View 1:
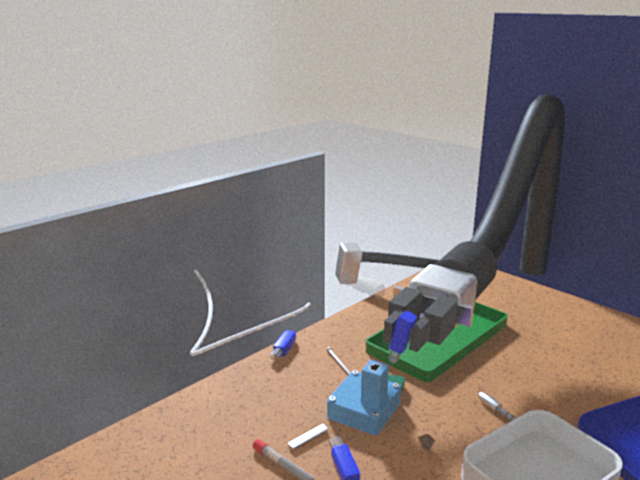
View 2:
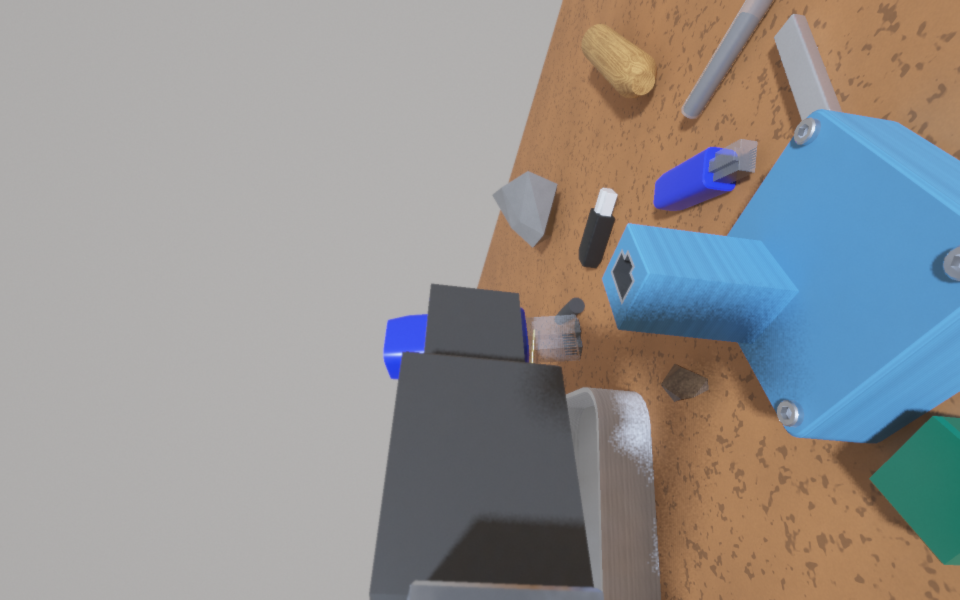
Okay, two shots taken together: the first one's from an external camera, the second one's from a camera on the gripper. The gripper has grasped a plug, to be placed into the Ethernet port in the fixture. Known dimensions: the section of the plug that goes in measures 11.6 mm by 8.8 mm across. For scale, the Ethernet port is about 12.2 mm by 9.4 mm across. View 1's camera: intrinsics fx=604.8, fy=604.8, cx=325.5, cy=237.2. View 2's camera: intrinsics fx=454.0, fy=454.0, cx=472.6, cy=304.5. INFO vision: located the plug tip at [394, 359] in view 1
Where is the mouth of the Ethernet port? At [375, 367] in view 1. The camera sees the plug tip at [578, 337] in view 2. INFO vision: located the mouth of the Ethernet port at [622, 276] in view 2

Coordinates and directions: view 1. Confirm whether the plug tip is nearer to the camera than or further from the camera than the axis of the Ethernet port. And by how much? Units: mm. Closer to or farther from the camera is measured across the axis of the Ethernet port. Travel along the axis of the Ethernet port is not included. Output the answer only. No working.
2.6 mm further

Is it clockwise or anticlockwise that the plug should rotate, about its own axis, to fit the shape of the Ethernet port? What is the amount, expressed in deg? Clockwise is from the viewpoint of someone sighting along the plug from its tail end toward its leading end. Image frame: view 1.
3.7° anticlockwise

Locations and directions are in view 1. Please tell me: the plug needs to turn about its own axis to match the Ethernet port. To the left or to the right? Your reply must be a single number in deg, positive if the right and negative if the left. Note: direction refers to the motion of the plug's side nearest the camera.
3.7

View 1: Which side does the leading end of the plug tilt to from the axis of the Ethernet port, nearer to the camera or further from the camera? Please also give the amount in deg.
4.6° further

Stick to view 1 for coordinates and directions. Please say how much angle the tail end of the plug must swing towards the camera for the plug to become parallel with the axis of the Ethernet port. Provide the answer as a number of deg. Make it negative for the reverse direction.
-4.6
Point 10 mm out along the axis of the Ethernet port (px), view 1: [375, 359]
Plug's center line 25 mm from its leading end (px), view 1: [400, 340]
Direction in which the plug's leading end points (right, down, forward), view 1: [-0.21, 0.86, 0.46]
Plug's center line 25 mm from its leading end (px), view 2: [491, 342]
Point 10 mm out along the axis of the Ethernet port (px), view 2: [587, 272]
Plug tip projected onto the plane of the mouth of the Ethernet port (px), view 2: [608, 340]
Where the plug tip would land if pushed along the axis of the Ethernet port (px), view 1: [393, 367]

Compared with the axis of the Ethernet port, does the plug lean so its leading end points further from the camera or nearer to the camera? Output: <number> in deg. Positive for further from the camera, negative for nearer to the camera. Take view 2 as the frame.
-8.7

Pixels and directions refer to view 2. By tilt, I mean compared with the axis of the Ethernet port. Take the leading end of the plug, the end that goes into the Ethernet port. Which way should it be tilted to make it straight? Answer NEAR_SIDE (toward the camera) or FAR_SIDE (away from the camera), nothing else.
FAR_SIDE
